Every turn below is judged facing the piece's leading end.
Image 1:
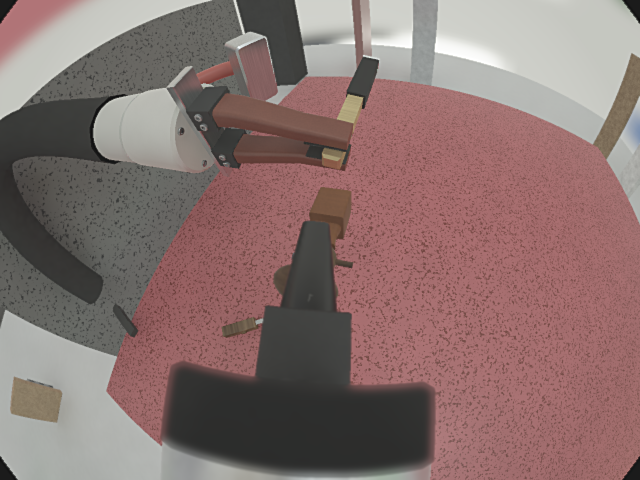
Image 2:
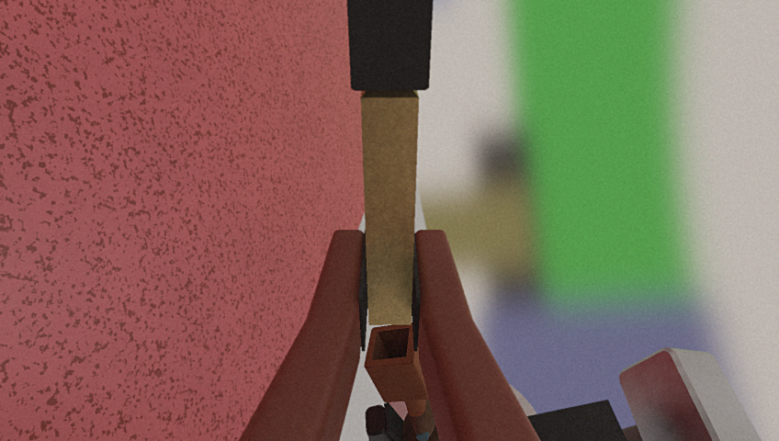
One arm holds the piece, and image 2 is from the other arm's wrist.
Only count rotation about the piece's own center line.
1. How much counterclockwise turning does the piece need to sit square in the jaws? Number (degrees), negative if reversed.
9
